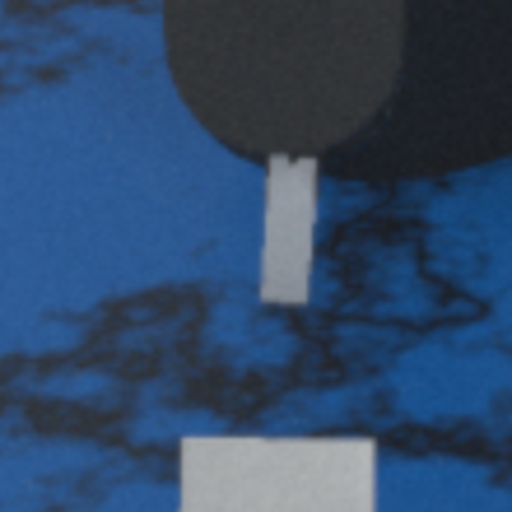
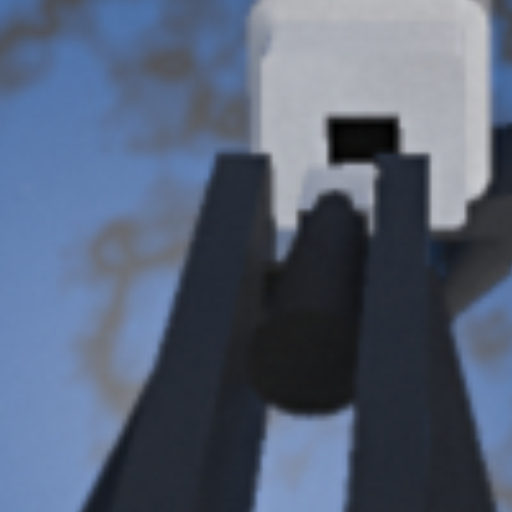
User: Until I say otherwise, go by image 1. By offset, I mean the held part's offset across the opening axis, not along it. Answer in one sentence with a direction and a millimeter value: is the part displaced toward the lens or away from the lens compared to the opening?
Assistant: It is displaced 1.0 mm away from the lens.
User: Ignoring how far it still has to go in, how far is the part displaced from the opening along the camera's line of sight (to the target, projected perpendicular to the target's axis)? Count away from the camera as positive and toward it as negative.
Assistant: +1.0 mm
